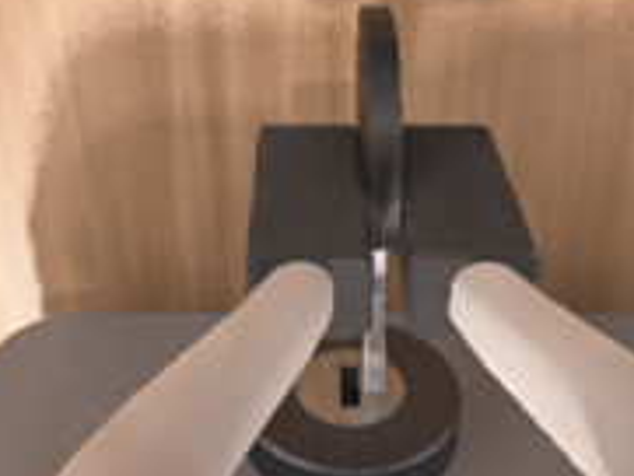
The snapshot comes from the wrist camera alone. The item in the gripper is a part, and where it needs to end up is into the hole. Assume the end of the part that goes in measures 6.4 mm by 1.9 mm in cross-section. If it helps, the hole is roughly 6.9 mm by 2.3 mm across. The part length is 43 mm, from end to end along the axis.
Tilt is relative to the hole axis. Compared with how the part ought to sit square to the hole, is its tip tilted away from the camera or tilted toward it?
Toward it
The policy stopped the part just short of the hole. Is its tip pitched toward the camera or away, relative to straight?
Its tip is pitched toward the camera.
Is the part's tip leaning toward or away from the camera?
It's leaning toward the camera.
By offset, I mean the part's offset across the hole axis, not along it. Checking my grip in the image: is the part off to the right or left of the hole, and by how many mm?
Right, 3 mm
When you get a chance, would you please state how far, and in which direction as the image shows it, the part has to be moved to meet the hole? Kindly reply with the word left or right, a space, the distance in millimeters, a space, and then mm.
left 3 mm
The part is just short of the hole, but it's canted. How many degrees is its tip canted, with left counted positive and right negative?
-2°
